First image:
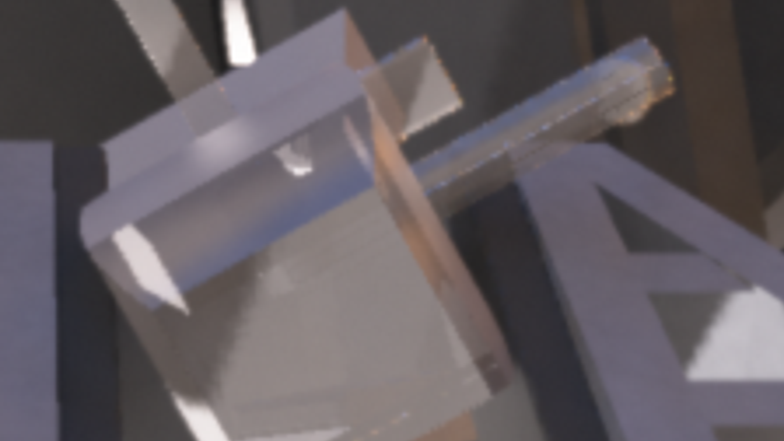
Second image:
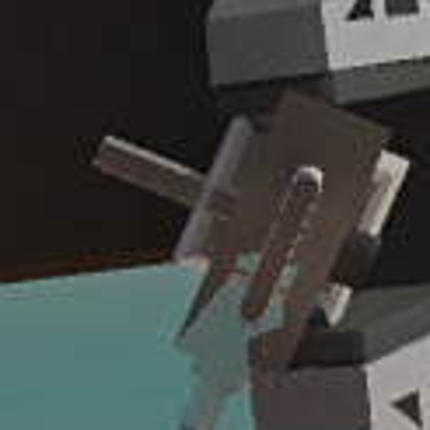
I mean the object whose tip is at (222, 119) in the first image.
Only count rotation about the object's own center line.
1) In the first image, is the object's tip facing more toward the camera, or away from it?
away

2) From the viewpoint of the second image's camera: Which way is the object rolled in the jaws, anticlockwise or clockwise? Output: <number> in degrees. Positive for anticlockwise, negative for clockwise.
-30
